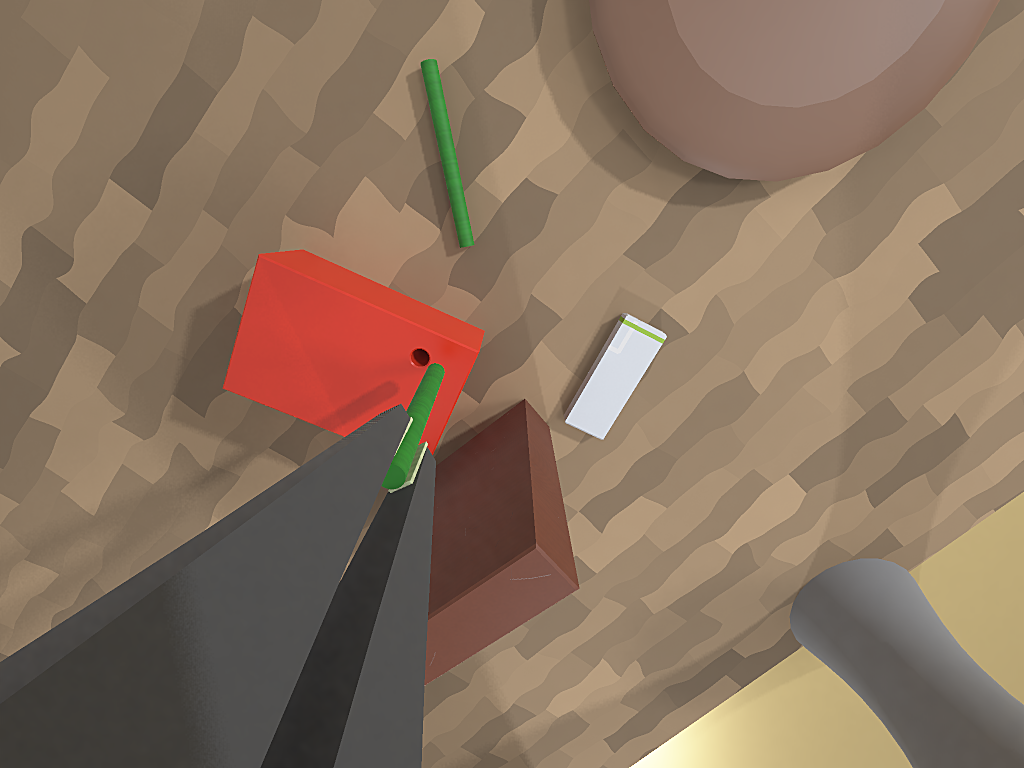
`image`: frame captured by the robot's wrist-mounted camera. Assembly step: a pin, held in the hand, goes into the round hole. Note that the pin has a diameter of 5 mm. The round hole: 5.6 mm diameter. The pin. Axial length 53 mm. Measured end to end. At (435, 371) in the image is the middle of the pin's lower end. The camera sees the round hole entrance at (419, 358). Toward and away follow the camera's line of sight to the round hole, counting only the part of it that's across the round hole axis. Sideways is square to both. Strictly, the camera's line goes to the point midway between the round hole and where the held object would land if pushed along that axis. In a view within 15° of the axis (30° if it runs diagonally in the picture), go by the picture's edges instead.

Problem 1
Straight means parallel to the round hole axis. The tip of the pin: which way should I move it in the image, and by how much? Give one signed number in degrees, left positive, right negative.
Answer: -2°
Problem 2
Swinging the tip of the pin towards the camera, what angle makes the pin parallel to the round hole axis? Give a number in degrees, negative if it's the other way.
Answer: -1
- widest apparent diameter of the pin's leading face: 18 px
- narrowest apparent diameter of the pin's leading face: 17 px
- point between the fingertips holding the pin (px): (410, 434)
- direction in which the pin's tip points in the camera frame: [-0.01, -0.36, 0.93]
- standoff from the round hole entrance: 11.5 mm
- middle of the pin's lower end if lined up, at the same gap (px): (411, 369)
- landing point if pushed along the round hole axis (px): (441, 360)
